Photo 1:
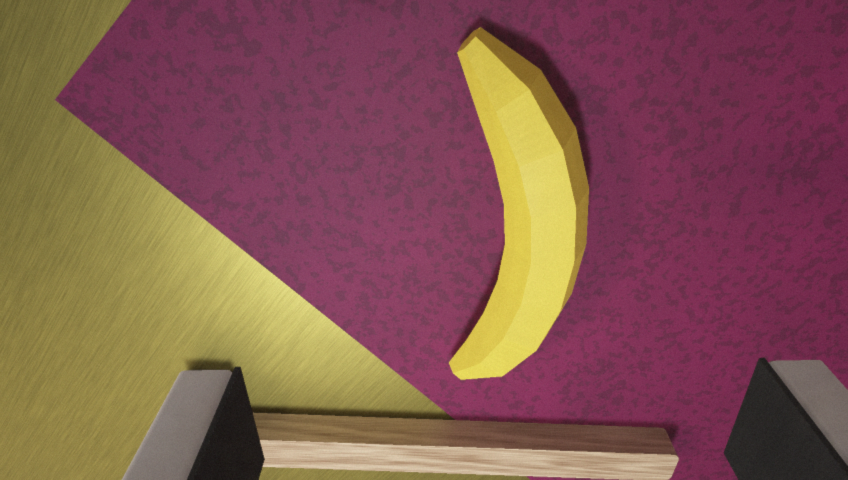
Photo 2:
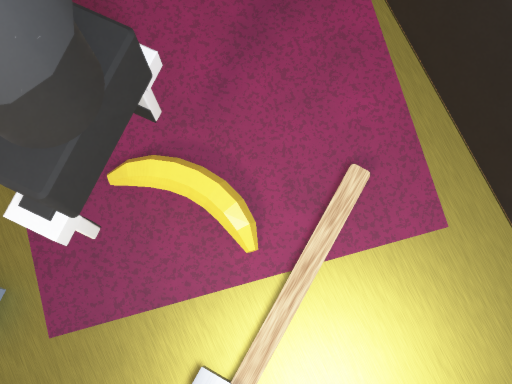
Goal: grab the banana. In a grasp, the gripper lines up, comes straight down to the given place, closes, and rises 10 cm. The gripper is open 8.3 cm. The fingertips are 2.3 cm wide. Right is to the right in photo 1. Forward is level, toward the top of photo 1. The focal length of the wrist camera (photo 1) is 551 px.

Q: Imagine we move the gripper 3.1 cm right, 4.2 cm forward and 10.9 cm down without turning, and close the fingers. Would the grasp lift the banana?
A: No.

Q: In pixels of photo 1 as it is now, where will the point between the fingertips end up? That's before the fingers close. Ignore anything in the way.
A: (567, 35)

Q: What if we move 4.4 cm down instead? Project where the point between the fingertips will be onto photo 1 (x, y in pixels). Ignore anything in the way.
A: (475, 268)

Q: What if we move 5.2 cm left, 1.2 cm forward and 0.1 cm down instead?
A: (182, 351)

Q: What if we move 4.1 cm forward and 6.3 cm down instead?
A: (477, 77)
